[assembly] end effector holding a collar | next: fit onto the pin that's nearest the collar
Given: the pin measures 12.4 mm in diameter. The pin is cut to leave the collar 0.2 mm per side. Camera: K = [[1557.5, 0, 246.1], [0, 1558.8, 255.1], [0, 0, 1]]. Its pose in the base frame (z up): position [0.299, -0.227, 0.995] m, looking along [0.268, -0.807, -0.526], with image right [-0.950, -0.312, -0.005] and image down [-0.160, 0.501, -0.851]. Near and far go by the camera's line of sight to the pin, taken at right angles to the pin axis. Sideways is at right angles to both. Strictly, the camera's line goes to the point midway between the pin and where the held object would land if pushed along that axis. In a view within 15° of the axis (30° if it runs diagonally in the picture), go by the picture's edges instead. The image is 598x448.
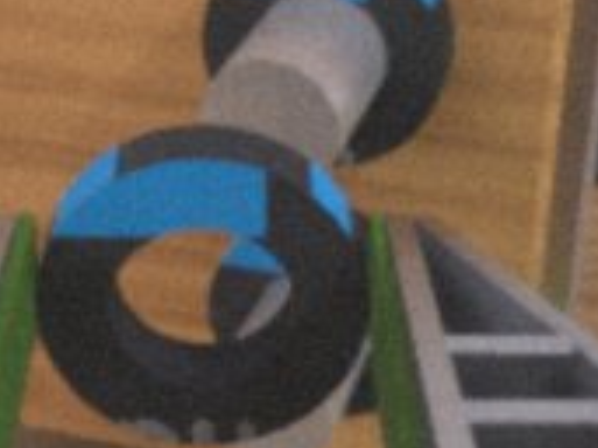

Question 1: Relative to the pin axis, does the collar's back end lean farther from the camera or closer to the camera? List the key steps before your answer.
Leading end at (204, 268)
10 mm back along its center line: (201, 344)
If it were straight, that would be at (154, 344)
The difference has a component of 21.0 px closer to the camera
At about 11.48 px/mm, that's 21.0 / 11.48 = 1.8 mm
Its back end leans asin(1.8 / 10) = 10° that way, so its leading end points farther from the camera
Answer: Closer

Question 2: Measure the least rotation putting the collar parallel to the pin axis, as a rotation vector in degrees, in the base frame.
[-2, 0, -18]

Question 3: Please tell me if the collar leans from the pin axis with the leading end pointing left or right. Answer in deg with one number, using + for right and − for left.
-15

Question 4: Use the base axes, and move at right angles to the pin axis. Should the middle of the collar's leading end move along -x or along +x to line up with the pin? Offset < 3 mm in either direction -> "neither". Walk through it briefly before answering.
Move right ≈ -2.0 mm, along [-0.87, 0.00, -0.49]
Move farther from the camera ≈ 1.2 mm, along [0.49, 0.00, -0.87]
x: -2.0 × -0.87 + 1.2 × 0.49 = 2.3 mm
Answer: neither

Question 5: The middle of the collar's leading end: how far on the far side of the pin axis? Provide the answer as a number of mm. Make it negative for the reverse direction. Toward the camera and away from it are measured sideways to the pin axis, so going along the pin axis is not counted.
-1.2

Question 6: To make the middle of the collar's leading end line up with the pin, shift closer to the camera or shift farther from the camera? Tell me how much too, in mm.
1.2 mm farther

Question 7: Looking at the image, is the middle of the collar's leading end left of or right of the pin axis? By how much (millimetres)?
2.0 mm right

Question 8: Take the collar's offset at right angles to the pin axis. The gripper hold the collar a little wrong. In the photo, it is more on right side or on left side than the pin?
Right side

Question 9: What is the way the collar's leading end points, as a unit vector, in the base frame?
[0.31, -0.95, -0.03]

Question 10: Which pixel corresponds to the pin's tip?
(269, 127)

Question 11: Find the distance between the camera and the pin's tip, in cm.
13.2 cm

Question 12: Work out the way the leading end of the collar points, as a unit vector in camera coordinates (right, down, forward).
[0.00, -0.50, 0.87]

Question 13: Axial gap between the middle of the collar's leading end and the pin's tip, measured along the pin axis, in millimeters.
22.7 mm

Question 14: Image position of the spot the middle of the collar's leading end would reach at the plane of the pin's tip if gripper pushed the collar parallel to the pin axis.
(295, 130)
